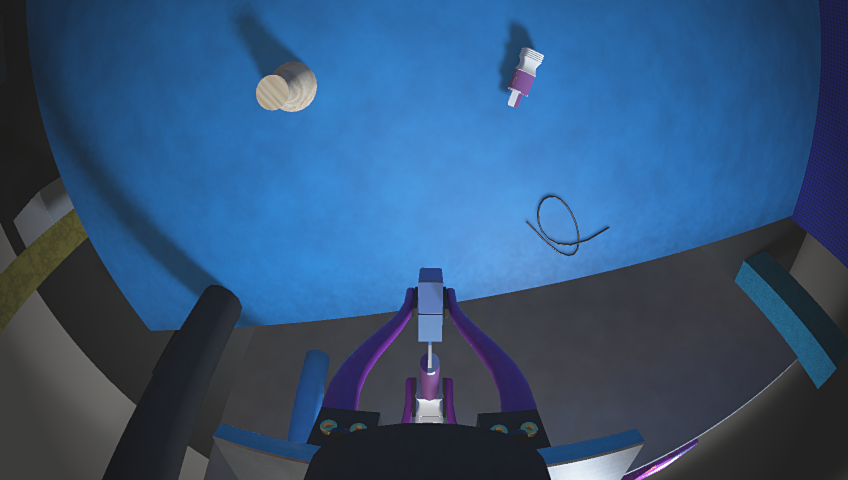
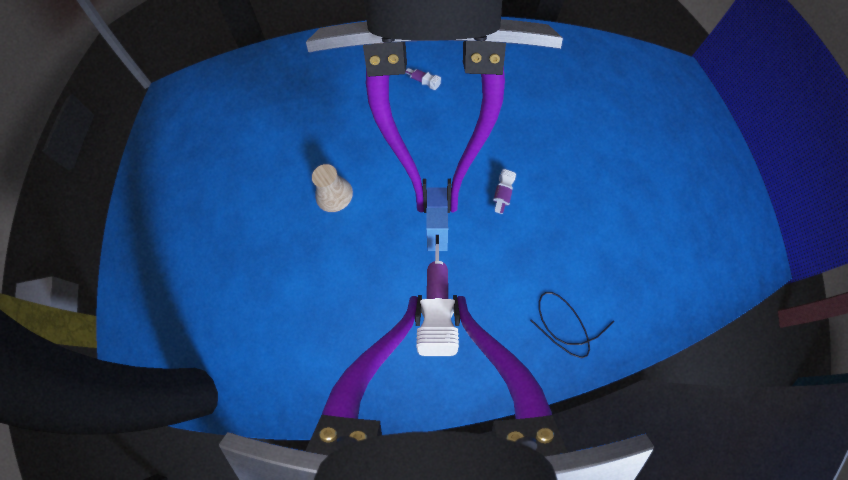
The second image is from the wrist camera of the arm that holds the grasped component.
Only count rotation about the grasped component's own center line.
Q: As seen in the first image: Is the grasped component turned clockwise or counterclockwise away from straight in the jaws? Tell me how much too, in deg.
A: 0°
